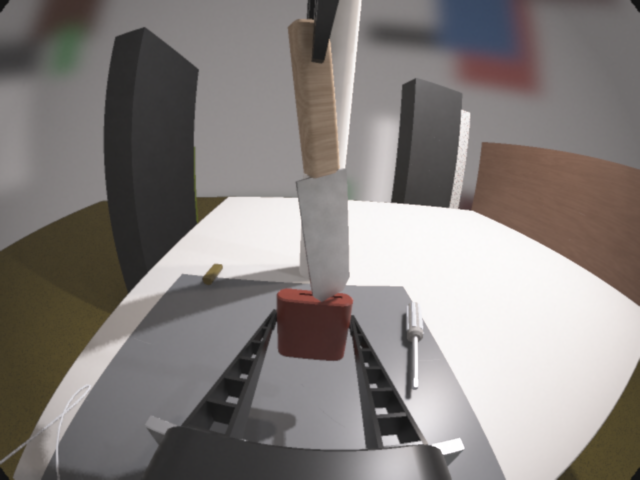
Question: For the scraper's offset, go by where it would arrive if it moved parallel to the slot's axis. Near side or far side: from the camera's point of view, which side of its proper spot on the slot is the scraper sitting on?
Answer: Near side
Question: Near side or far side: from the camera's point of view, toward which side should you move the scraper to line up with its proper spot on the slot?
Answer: Far side
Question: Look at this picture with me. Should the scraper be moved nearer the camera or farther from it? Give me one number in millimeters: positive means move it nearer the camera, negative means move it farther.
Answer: -2.7 mm
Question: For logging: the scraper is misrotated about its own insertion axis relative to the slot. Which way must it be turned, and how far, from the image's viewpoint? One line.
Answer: clockwise 35 degrees
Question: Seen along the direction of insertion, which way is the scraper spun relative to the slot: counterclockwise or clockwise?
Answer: It's spun counterclockwise.
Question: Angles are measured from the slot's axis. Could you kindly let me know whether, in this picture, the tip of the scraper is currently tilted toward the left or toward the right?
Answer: The tip is tilted toward the right.
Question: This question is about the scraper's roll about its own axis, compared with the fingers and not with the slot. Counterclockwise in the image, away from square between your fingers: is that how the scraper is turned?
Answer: Yes
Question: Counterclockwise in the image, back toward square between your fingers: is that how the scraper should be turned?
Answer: No
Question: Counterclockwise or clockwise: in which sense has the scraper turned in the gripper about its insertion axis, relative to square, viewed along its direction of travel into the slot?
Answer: Counterclockwise
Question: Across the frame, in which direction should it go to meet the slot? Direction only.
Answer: left
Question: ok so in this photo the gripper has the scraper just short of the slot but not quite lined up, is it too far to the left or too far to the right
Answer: too far to the right
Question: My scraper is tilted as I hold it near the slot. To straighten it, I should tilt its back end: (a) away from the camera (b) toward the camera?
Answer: a
